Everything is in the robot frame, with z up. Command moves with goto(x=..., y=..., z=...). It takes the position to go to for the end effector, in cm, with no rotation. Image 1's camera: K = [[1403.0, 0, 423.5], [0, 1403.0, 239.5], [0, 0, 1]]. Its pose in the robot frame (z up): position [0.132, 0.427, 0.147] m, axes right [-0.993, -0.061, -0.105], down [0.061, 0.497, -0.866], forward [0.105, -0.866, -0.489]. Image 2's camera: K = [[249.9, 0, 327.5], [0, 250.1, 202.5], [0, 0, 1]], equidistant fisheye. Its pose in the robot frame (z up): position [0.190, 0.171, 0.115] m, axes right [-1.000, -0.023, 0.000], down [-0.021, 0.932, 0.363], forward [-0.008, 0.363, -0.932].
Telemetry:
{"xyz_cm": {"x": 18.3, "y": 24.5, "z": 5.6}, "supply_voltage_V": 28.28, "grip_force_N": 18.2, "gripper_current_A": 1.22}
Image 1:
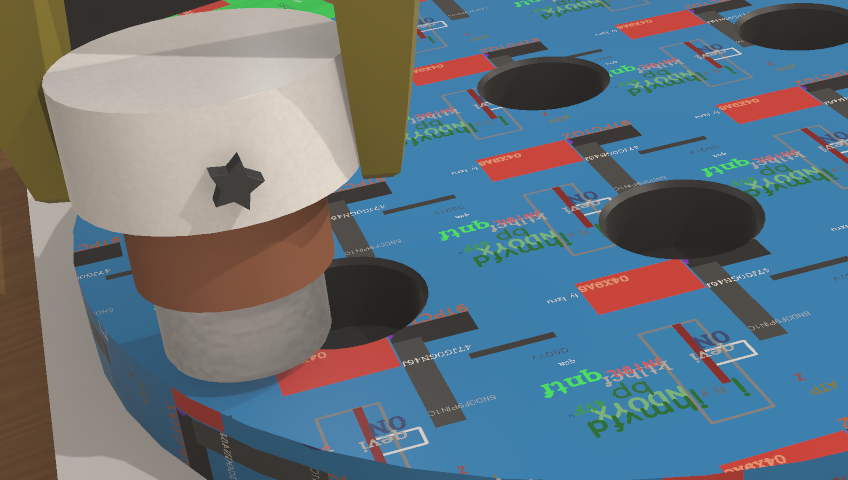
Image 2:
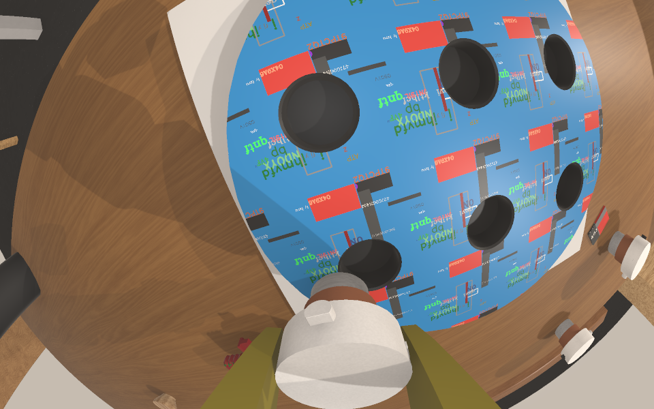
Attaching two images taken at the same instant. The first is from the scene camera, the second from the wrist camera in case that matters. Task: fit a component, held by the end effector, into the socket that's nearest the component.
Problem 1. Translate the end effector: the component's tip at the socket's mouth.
goto(x=17.0, y=23.1, z=5.4)

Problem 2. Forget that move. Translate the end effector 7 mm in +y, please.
goto(x=18.3, y=25.2, z=5.6)
